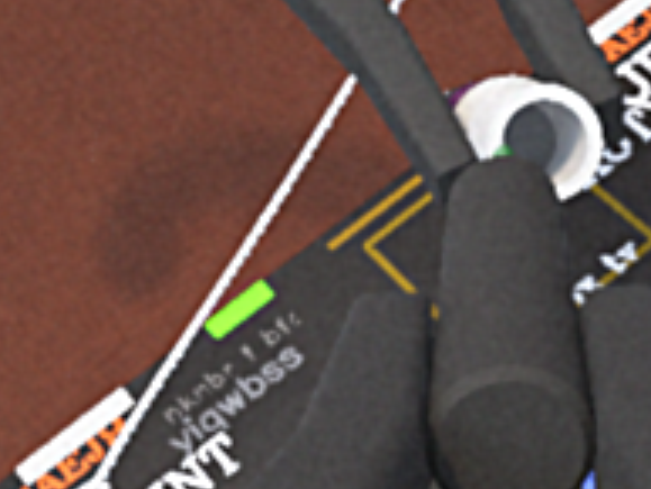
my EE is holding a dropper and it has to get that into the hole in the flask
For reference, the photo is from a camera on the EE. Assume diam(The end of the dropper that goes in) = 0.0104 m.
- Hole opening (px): [544, 143]
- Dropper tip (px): [502, 151]
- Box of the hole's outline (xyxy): [500, 98, 588, 188]
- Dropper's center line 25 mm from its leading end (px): [503, 198]
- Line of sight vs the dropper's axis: 13°
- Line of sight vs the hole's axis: 9°
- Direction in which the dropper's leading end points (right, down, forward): [-0.02, -0.35, 0.94]
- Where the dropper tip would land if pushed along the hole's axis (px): [499, 150]
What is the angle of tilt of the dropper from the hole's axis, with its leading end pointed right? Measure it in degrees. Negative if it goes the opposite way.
7
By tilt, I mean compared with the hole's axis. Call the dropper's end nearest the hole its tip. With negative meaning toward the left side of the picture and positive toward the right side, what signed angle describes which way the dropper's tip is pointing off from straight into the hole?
+7°
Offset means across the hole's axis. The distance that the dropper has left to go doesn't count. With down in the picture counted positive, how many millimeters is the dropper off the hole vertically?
1.0 mm
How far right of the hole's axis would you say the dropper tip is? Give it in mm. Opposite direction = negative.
-6.5
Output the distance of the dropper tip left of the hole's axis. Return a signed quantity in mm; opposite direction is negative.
6.5
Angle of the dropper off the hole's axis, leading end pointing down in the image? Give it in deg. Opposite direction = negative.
-12
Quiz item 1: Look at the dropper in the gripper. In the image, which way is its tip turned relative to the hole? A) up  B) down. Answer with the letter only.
A
